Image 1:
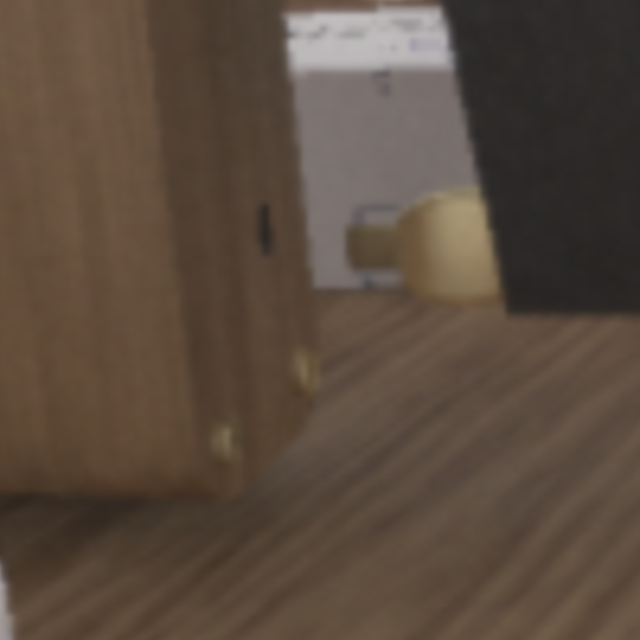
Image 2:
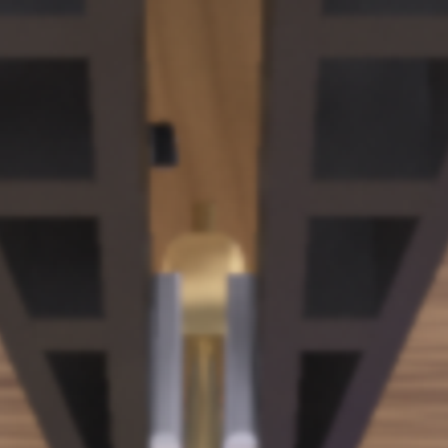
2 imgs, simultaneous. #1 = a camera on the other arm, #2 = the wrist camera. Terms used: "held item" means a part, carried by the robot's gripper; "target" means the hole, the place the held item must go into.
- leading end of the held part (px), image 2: [203, 220]
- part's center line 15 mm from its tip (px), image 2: [203, 354]
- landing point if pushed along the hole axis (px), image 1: [280, 247]
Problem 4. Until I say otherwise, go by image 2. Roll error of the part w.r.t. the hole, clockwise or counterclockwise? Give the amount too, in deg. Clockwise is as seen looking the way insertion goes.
7° clockwise
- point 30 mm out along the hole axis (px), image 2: [158, 415]
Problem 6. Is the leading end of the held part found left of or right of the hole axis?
right
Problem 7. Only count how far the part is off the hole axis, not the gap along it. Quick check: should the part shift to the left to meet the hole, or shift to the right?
It should shift to the left.
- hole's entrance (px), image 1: [265, 230]
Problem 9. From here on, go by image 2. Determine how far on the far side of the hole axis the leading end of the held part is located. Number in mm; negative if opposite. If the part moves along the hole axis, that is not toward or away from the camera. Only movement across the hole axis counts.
2
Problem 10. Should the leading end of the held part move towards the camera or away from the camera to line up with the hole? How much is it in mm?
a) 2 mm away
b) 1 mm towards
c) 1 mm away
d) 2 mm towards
d
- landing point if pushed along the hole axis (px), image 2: [203, 165]
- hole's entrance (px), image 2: [161, 145]
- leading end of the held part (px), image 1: [350, 246]
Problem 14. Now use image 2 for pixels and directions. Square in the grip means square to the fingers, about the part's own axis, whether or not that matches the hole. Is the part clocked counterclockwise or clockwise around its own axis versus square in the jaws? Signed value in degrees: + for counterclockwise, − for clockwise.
0
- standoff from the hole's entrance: 7 mm
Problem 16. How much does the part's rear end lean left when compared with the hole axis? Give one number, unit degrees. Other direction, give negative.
0
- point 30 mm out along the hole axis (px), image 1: [600, 229]
